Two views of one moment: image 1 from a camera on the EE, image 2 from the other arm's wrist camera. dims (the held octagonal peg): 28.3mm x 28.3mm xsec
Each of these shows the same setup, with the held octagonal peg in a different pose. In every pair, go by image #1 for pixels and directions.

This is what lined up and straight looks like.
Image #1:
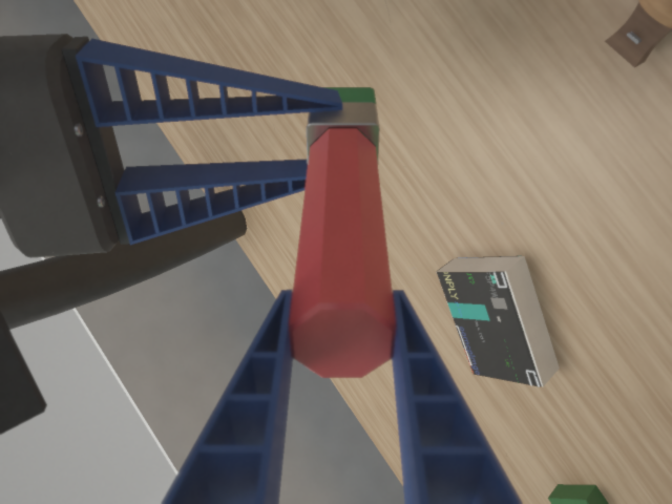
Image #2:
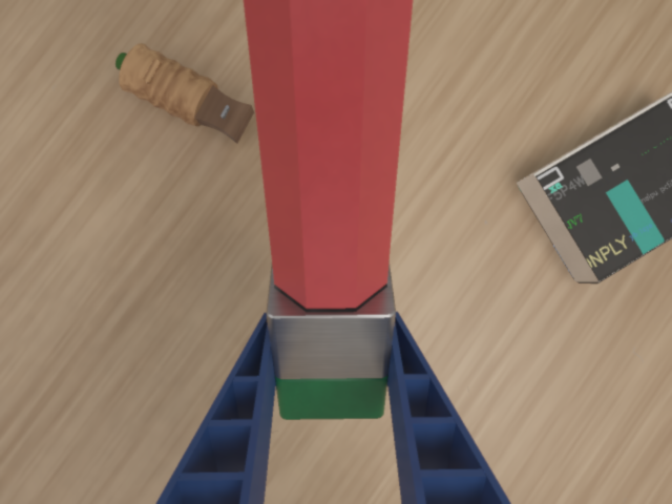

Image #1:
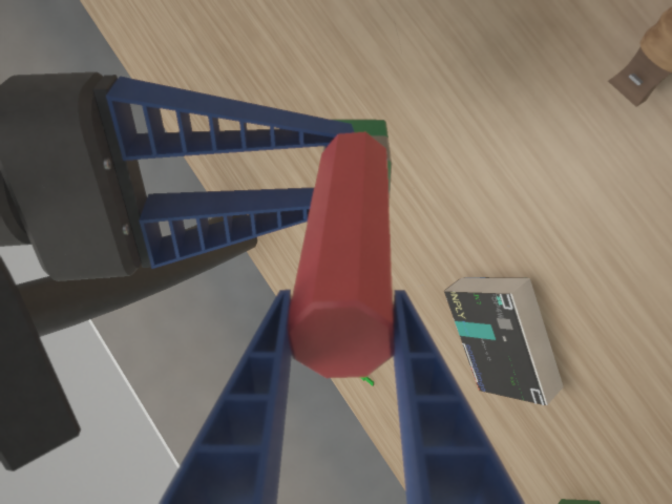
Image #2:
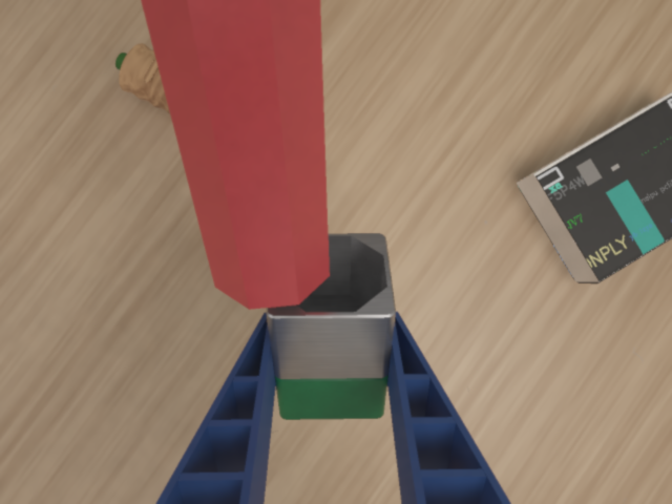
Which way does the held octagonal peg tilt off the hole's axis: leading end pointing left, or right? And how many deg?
2° right
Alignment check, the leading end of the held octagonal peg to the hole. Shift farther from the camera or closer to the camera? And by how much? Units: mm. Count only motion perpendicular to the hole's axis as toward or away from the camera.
15.0 mm farther
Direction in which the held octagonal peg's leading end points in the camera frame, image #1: [0.06, -0.57, 0.82]

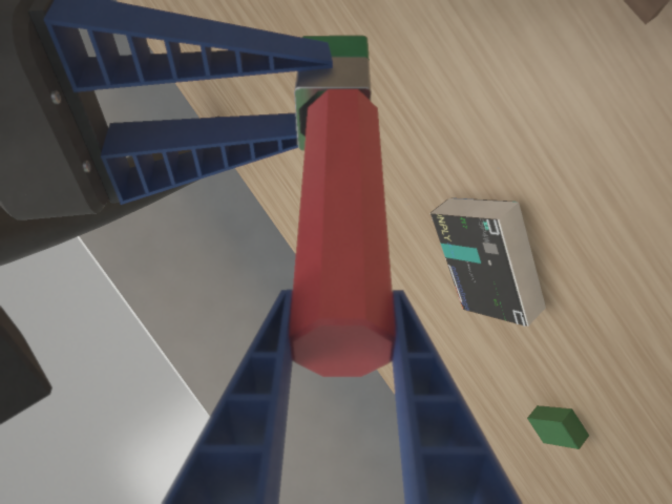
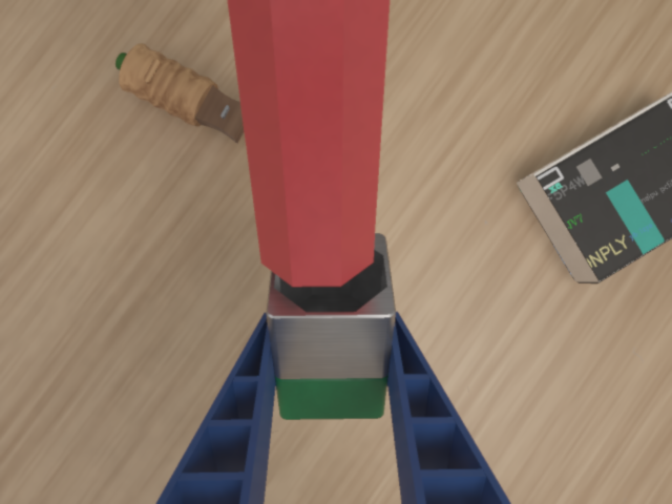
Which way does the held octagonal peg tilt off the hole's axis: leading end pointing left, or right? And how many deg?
0°
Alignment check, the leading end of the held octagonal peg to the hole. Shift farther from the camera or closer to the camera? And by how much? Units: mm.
3.5 mm farther
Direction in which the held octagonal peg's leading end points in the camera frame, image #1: [0.01, -0.74, 0.68]

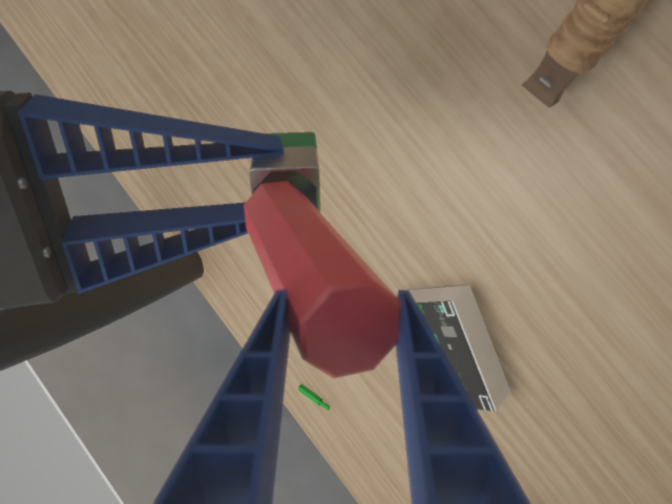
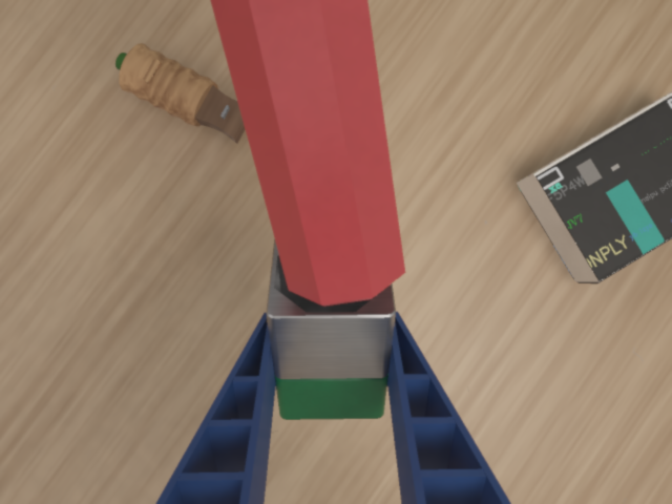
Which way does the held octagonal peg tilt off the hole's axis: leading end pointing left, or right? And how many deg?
12° left
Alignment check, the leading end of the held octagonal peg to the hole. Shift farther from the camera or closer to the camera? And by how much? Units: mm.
4.6 mm closer
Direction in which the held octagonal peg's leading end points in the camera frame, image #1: [-0.29, -0.35, 0.89]
